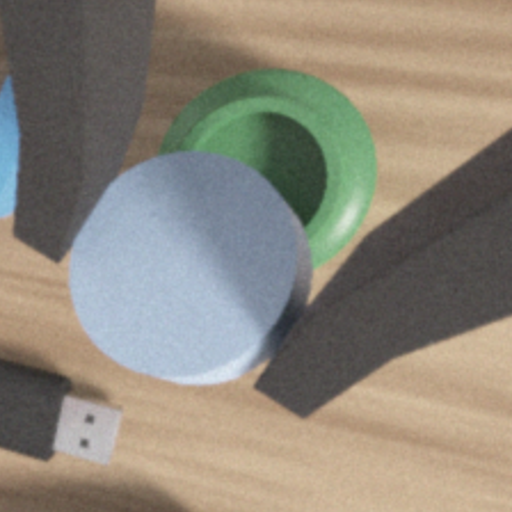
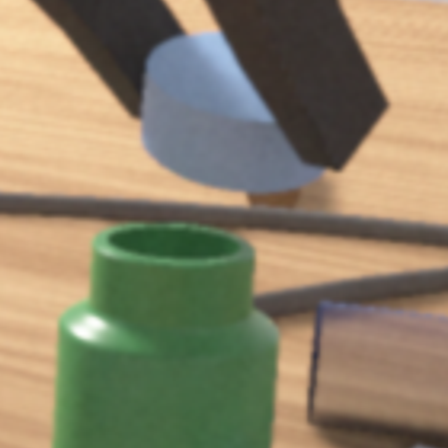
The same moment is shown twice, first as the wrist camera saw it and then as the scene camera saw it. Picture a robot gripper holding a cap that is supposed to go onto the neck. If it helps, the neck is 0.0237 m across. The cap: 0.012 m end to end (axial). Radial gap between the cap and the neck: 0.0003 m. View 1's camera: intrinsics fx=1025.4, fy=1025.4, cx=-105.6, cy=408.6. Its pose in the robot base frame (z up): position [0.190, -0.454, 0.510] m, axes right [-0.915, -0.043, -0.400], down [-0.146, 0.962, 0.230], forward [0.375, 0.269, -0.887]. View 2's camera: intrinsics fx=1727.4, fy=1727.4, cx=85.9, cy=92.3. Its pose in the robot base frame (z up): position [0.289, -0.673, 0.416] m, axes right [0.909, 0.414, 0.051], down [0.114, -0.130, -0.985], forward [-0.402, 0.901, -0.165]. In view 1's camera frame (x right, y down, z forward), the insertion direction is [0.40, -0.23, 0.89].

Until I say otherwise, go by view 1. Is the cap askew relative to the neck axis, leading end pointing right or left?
Right

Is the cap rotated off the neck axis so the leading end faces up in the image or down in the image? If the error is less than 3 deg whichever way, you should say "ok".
Down

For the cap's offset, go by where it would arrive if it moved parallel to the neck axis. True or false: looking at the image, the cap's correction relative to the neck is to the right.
True

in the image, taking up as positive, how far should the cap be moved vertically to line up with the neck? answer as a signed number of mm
+12.5 mm
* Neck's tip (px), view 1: (252, 181)
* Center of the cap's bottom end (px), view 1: (201, 279)
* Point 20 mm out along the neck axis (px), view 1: (238, 187)
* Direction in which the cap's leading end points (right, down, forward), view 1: [0.51, 0.06, 0.86]
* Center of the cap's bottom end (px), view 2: (235, 145)
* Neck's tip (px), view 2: (173, 242)
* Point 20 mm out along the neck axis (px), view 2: (182, 105)
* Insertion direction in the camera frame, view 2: [-0.05, 0.98, 0.17]
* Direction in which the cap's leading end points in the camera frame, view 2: [-0.08, 0.89, 0.46]
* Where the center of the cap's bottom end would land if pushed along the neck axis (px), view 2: (229, 228)
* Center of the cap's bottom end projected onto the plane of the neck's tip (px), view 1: (212, 269)

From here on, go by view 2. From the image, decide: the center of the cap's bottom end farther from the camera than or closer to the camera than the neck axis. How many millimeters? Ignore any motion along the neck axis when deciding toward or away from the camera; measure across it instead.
Farther, 10.6 mm
